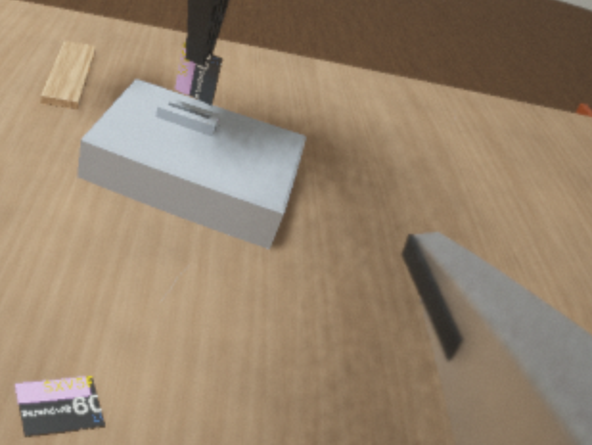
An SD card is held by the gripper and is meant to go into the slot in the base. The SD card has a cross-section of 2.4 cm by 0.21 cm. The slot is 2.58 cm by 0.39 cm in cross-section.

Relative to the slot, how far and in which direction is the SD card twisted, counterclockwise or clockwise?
It's twisted 10° clockwise.
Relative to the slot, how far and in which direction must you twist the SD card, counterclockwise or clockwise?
Twist it 10° counterclockwise.
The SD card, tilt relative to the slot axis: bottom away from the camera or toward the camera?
Away
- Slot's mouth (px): x=189, y=110
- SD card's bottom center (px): x=193, y=96
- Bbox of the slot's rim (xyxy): [168, 101, 211, 118]
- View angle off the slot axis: 57 degrees
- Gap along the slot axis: 10.0 mm
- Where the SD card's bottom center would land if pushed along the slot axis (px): x=190, y=111
